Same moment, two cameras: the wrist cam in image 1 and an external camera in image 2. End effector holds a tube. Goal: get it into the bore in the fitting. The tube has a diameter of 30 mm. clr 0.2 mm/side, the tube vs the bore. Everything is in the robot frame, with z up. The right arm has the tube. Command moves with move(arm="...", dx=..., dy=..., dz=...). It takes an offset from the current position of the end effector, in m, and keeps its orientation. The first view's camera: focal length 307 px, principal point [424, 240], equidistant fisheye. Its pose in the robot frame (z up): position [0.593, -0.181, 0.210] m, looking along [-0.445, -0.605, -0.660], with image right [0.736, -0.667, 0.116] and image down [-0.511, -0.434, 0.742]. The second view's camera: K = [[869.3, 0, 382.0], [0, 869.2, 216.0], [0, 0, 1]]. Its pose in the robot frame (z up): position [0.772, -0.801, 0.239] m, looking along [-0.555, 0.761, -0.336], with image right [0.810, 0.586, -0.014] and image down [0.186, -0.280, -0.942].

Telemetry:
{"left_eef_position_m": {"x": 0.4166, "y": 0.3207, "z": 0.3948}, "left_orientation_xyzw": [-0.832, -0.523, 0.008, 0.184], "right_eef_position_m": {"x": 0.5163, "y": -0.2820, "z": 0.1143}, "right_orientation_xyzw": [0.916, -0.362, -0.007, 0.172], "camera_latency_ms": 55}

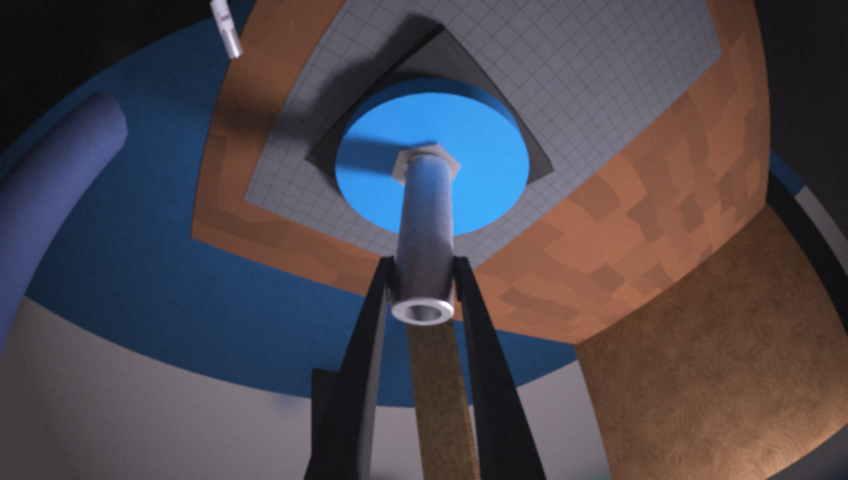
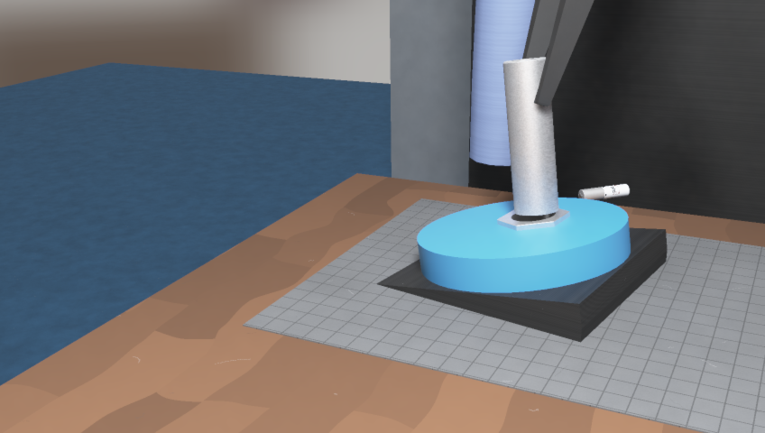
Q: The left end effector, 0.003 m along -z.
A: move(arm="left", dx=0.0000, dy=0.0000, dz=-0.0030)
